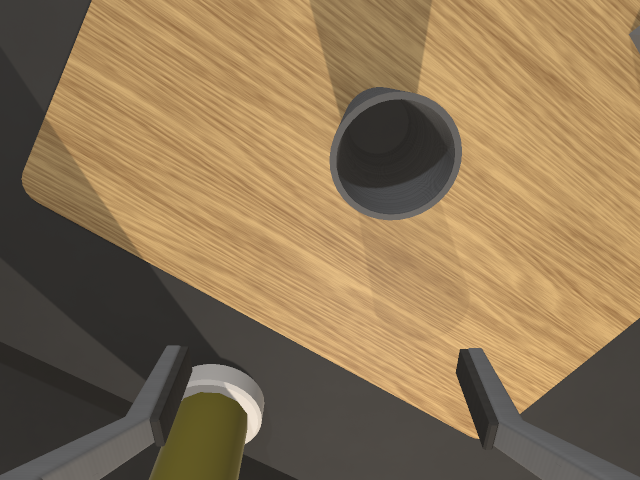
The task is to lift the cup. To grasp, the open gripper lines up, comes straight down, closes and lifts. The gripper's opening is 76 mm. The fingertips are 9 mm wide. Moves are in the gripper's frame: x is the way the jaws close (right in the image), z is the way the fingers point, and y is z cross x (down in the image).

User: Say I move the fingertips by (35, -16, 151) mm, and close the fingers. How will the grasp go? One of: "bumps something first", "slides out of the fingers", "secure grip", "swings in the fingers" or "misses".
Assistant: secure grip
